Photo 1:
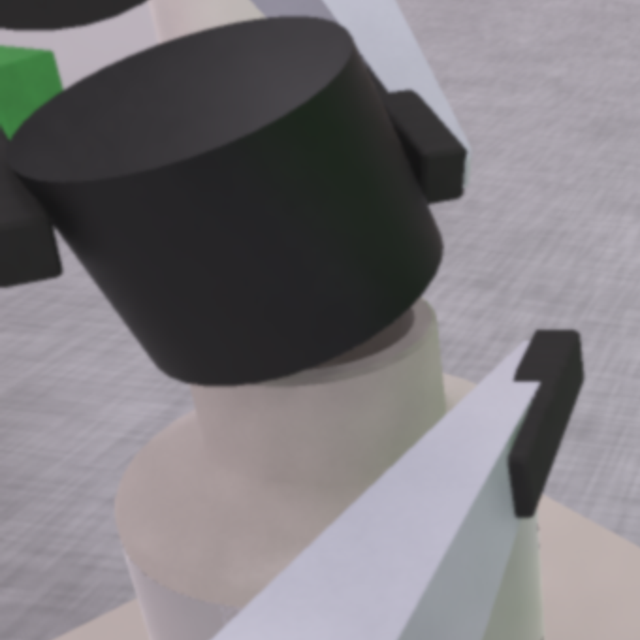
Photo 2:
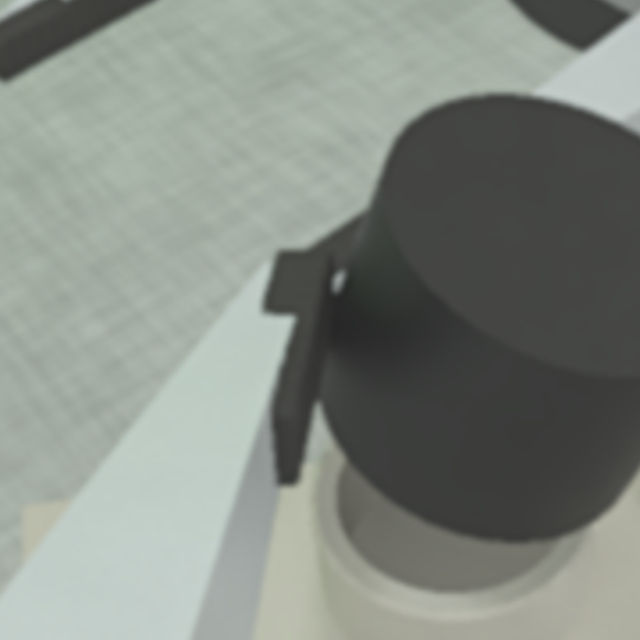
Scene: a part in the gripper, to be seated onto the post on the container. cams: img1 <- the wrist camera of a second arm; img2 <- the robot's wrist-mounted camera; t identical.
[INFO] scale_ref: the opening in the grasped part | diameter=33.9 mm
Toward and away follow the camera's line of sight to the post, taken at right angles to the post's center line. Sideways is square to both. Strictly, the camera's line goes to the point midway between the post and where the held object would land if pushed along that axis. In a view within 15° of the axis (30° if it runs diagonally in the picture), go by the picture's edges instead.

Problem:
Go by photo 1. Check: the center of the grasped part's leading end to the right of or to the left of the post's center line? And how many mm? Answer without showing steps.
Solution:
Left, 0.8 mm

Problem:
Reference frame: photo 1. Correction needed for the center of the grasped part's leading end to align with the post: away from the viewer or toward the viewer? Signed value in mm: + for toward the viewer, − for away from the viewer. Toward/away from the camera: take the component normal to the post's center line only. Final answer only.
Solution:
-7.3

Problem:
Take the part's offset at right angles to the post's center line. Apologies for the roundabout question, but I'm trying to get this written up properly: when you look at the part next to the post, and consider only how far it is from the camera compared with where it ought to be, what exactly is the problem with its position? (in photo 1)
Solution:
It's too close to the camera

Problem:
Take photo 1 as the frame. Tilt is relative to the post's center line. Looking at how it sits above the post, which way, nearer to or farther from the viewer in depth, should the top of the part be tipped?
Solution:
Away from the viewer

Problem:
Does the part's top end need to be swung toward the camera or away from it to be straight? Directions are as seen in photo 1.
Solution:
The top end needs to be swung away from the camera.
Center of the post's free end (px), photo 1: [312, 323]
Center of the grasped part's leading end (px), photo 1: [300, 289]
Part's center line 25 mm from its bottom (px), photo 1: [201, 118]
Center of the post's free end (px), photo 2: [454, 492]
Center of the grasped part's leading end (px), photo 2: [481, 399]
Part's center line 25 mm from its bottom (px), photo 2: [558, 247]
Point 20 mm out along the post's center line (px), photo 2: [451, 379]
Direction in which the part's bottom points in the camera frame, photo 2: [-0.31, 0.65, 0.69]
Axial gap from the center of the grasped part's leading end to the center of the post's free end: 8.7 mm
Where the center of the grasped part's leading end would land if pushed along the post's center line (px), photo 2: [480, 446]
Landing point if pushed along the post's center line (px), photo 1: [310, 347]

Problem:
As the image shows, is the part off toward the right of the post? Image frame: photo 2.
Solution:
Yes

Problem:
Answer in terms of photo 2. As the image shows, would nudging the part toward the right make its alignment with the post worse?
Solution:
Yes
